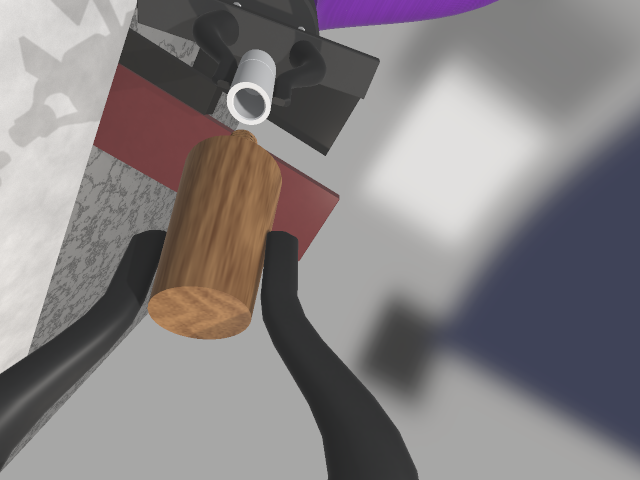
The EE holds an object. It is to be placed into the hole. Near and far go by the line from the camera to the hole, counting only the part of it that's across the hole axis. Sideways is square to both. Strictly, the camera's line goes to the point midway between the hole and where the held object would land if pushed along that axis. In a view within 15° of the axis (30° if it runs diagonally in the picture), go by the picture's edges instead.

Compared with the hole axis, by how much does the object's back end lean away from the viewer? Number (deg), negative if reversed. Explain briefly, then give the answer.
Leading end at (243, 141)
50 mm back along its center line: (217, 246)
If it were straight, that would be at (217, 246)
The difference has a component of 0.0 px toward the viewer
At about 2.71 px/mm, that's 0.0 / 2.71 = 0.0 mm
Its back end leans asin(0.0 / 50) = 0° that way
Answer: 0

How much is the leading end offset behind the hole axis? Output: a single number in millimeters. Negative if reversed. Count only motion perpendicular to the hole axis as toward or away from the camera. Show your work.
Leading end at (243, 141), hole at (248, 104)
Gap along the axis ≈ 15.9 mm
Pushed straight in, it lands at (248, 120)
Its miss has a component of 15.4 px away from the viewer
Scale that way ≈ 2.49 px/mm
Offset = 15.4 / 2.49 = 6.2 mm
Answer: 6.2

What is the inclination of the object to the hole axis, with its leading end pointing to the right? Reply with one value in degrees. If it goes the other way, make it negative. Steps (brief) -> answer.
Leading end at (243, 141)
50 mm back along its center line: (217, 246)
If it were straight, that would be at (217, 246)
The difference has a component of 0.0 px to the right
At about 4.27 px/mm, that's 0.0 / 4.27 = 0.0 mm
Its back end leans asin(0.0 / 50) = 0° that way
Answer: 0
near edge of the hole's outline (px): (252, 89)
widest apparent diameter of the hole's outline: 33 px
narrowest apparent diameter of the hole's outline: 29 px
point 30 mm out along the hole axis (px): (237, 146)
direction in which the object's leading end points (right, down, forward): [-0.04, -0.72, 0.69]
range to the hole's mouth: 13.5 cm
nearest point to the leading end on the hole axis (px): (243, 125)
